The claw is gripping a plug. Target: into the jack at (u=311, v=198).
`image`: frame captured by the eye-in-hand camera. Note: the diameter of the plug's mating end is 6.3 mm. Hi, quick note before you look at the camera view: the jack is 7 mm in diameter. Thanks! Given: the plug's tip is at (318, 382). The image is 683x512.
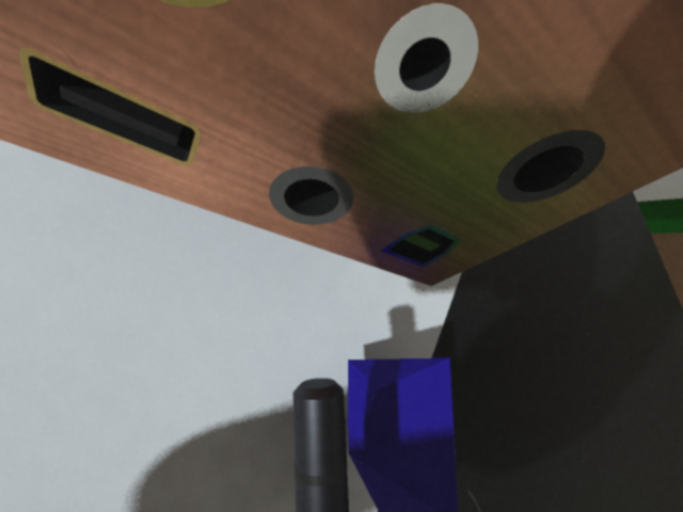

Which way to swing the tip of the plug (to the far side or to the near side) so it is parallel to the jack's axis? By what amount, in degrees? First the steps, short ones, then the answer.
If it were straight, the plug would be seen about 82° from end-on
It's seen about 106° from end-on
Its rear end leans 106 - 82 = 24° to the far side, so its tip points to the near side
=> 24 degrees to the far side

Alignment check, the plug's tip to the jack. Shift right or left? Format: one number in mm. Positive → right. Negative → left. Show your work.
Tip at (318, 382), jack at (311, 198)
Gap along the axis ≈ 20.3 mm
Pushed straight in, it lands at (321, 247)
Its miss has a component of 11.6 px right
Scale that way ≈ 6.93 px/mm
Offset = 11.6 / 6.93 = 1.7 mm
=> -1.7

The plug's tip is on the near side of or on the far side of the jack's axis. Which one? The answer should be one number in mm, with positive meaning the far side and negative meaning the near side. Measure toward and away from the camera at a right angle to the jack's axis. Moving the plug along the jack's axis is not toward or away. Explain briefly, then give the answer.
Tip at (318, 382), jack at (311, 198)
Gap along the axis ≈ 20.3 mm
Pushed straight in, it lands at (321, 247)
Its miss has a component of 47.1 px to the far side
Scale that way ≈ 4.19 px/mm
Offset = 47.1 / 4.19 = 11.2 mm
=> 11.2

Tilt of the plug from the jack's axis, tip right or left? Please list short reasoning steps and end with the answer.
Tip at (318, 382)
10 mm back along its center line: (321, 469)
If it were straight, that would be at (315, 483)
The difference has a component of 6.4 px right
At about 8.77 px/mm, that's 6.4 / 8.77 = 0.7 mm
Its rear end leans asin(0.7 / 10) = 4° that way, so its tip points left
=> left
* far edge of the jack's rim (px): (311, 216)
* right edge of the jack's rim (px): (338, 200)
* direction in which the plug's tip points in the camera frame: [-0.05, -0.99, 0.13]
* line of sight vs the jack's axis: 48 degrees
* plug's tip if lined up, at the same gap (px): (302, 364)
